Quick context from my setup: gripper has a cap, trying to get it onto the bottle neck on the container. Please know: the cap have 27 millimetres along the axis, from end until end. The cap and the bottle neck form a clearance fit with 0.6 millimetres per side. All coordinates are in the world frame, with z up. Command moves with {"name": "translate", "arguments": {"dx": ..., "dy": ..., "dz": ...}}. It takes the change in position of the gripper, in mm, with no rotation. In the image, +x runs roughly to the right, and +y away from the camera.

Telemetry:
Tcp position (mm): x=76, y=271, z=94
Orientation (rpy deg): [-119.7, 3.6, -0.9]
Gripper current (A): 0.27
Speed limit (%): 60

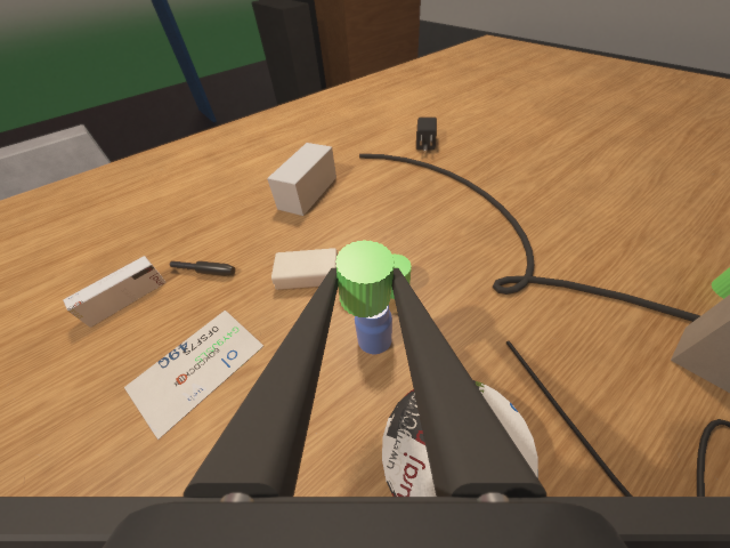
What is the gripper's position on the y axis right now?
271 mm

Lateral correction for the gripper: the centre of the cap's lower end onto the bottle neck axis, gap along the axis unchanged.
{"name": "translate", "arguments": {"dx": 3, "dy": 23, "dz": 0}}
